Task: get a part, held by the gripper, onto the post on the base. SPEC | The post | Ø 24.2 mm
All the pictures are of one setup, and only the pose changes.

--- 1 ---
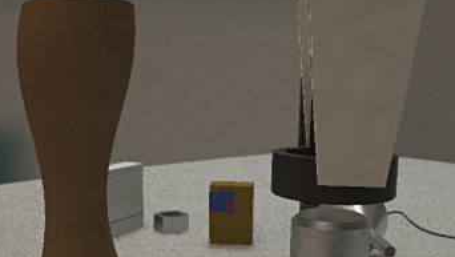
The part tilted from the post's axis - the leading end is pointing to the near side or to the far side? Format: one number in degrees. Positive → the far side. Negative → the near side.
0

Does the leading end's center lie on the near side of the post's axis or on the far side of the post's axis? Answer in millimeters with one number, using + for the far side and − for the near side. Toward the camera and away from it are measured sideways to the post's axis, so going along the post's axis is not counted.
-3.1

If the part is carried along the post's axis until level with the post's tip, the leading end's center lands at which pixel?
[332, 217]

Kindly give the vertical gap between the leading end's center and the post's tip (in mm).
7.2

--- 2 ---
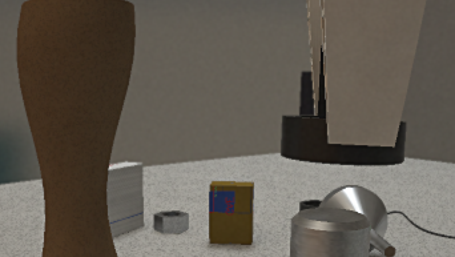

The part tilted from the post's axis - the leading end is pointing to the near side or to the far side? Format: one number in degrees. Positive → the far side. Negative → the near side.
0

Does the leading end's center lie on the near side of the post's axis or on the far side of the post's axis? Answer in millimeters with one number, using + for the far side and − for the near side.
0.4

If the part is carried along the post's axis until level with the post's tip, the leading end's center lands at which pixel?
[339, 214]

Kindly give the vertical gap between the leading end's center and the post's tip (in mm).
17.1

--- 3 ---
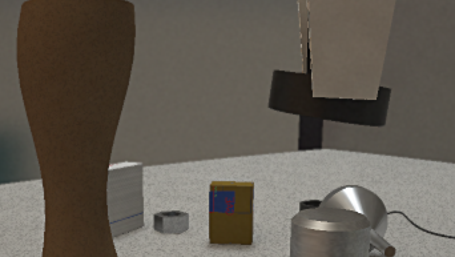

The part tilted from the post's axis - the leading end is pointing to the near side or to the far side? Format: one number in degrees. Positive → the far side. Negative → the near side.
2

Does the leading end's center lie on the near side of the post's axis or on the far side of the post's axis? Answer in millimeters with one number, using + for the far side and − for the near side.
7.8

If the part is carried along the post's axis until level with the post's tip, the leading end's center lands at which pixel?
[322, 208]

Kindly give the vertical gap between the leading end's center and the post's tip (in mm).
28.9

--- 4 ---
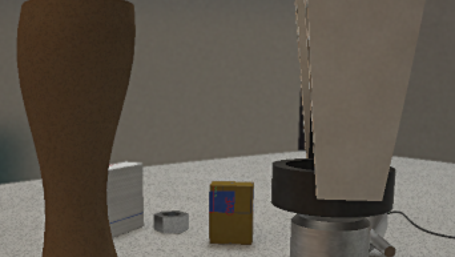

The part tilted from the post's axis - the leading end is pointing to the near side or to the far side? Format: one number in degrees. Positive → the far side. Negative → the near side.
0

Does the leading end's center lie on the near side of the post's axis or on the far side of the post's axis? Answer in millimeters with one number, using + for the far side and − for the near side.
0.0

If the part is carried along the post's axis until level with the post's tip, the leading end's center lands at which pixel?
[331, 214]

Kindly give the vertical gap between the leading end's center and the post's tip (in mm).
3.1

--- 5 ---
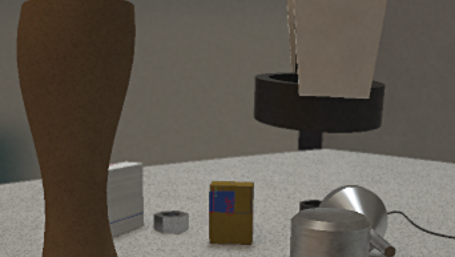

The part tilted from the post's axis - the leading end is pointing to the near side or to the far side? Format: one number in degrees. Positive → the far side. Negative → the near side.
8

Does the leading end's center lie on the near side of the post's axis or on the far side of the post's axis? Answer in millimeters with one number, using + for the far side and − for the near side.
-3.6

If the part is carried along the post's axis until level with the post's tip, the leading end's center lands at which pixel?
[313, 216]

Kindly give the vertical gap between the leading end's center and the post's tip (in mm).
28.0

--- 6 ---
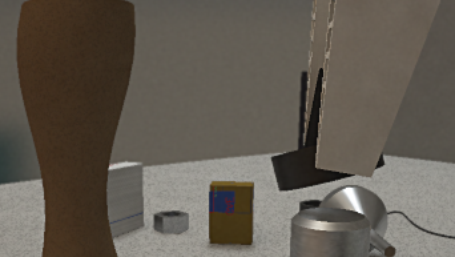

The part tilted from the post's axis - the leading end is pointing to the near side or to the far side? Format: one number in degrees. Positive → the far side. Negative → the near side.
-4

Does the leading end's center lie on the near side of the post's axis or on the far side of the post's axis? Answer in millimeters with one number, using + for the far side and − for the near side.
19.3

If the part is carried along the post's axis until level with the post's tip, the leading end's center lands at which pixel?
[330, 202]

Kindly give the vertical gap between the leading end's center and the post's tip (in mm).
8.4
